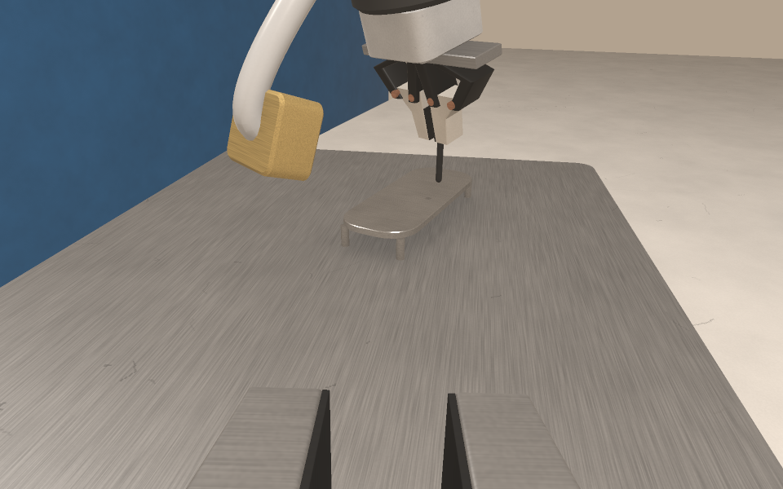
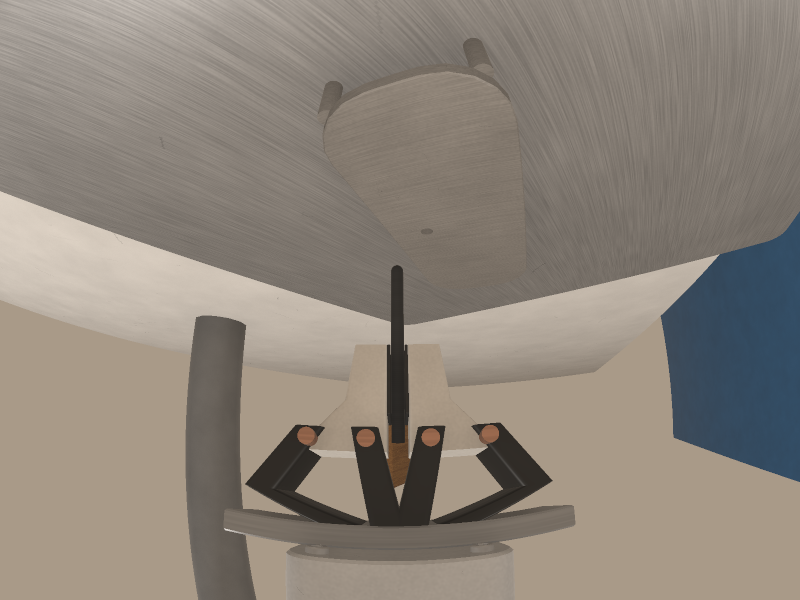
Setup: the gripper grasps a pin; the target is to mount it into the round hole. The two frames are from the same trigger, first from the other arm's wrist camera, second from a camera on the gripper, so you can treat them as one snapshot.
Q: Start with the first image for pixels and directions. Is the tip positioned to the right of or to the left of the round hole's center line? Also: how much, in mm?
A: 6.4 mm right
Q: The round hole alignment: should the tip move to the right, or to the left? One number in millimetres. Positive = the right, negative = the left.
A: -6.4
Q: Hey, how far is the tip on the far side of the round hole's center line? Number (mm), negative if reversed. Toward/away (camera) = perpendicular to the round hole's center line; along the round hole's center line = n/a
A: -8.9
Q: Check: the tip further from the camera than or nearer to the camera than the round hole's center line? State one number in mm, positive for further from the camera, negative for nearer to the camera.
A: -8.9
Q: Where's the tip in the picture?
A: (438,182)
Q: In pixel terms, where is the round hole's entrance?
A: (427,198)
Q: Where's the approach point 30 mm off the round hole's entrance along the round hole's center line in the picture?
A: (429,154)
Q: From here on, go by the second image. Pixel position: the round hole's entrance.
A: (426,231)
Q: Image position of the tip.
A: (397,265)
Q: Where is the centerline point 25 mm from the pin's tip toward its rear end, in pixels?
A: (397,339)
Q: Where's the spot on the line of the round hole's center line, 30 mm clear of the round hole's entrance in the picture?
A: (430,311)
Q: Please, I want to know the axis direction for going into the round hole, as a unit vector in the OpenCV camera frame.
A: [-0.01, -0.95, 0.32]
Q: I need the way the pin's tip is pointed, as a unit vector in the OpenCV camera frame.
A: [-0.01, -0.95, 0.32]
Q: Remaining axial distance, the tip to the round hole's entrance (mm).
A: 14.5 mm
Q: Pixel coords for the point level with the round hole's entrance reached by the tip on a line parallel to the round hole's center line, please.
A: (396,228)
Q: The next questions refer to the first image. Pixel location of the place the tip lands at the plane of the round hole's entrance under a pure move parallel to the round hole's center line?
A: (437,203)
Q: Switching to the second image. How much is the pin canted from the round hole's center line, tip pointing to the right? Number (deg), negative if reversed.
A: 0
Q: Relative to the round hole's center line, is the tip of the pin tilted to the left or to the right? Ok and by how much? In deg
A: 0 deg
